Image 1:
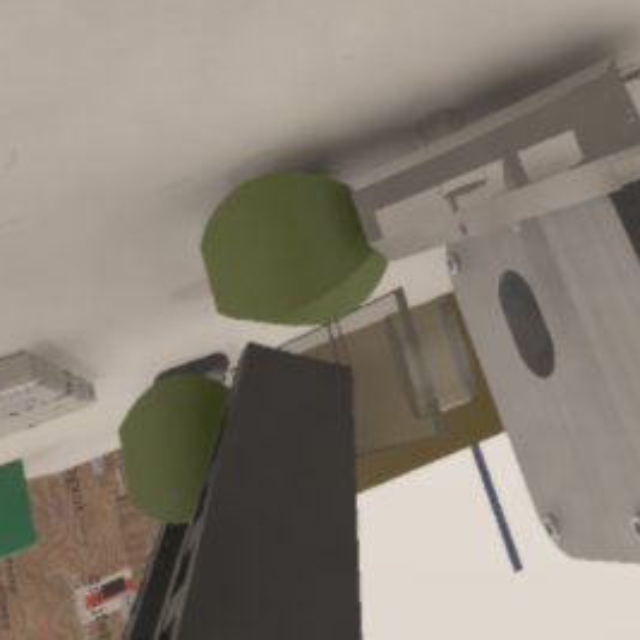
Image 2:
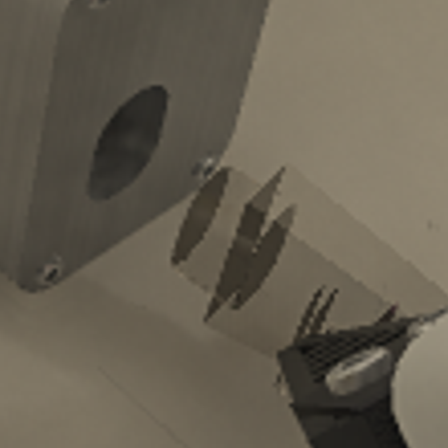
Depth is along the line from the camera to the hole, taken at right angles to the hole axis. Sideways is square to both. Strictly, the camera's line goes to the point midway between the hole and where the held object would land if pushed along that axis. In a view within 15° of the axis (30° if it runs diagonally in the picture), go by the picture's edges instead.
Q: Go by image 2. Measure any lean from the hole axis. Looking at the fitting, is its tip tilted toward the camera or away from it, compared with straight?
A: toward
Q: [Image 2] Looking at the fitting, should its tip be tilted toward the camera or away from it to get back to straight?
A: away
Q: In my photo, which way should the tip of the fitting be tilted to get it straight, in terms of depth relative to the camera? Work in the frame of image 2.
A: Away from the camera
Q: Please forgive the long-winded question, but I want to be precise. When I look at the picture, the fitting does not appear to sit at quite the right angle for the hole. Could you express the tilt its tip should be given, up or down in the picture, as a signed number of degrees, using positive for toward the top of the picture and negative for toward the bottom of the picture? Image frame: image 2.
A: +7°
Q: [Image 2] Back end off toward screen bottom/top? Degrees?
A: Toward screen top, 7°
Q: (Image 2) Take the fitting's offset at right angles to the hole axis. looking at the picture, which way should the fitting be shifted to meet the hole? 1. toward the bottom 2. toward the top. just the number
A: 2
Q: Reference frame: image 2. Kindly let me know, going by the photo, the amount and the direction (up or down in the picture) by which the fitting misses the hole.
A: Down, 1.1 mm
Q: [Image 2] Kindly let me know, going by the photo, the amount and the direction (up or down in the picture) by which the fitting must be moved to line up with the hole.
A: Up, 1.1 mm
